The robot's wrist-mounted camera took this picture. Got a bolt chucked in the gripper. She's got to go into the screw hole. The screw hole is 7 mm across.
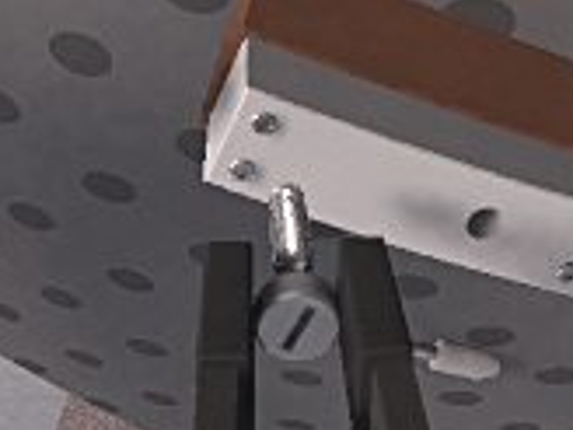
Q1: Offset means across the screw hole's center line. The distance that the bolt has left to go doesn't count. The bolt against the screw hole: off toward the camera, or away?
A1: toward the camera
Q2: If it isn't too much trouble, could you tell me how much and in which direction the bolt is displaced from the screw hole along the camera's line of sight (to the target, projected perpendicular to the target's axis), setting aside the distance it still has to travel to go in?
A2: 26.1 mm toward the camera
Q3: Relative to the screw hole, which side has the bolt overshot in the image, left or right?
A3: Left
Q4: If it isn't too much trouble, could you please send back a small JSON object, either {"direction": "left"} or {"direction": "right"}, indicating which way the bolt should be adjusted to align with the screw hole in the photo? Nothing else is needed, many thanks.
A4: {"direction": "right"}
